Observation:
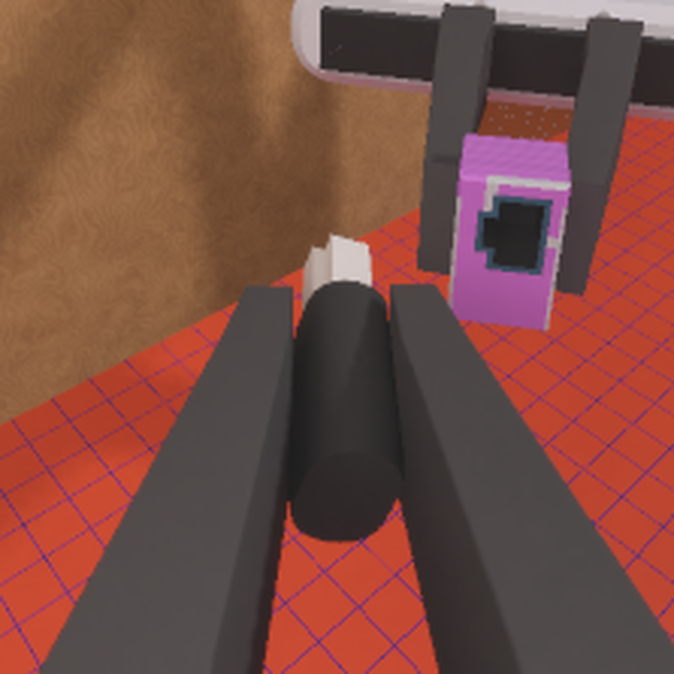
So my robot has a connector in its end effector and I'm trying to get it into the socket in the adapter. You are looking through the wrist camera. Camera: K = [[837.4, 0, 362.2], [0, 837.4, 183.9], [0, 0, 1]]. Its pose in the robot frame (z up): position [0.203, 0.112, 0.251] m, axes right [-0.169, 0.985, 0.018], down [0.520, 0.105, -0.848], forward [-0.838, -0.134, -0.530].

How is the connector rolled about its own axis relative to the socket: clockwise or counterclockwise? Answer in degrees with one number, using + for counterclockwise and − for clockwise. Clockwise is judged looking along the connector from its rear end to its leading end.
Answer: -19

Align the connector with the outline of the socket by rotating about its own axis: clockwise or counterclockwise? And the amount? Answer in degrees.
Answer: Counterclockwise, 19°

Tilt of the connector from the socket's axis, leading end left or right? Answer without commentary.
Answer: Left

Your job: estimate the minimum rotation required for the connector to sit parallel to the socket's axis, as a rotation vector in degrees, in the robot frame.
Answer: [1, -3, -12]

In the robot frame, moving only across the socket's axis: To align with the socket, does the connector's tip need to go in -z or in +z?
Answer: +z

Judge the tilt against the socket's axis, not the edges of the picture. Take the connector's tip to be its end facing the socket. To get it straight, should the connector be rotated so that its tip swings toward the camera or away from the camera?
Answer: Away from the camera

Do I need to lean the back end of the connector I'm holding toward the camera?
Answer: Yes.

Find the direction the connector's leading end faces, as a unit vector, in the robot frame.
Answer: [-0.98, -0.21, -0.02]

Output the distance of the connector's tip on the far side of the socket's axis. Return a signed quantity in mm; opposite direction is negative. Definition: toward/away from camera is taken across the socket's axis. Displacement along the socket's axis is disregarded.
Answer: 10.4

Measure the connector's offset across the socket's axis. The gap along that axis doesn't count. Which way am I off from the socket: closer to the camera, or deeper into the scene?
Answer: Deeper into the scene.

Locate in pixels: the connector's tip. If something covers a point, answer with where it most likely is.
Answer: [338, 265]

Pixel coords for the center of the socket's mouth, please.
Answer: [518, 235]

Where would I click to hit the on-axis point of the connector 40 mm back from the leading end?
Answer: [344, 448]

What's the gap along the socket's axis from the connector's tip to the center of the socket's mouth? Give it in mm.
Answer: 3.7 mm

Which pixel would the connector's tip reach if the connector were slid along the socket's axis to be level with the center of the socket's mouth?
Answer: [342, 254]

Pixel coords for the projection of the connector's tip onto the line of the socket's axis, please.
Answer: [518, 247]

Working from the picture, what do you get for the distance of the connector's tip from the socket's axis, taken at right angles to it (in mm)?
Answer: 30.5 mm
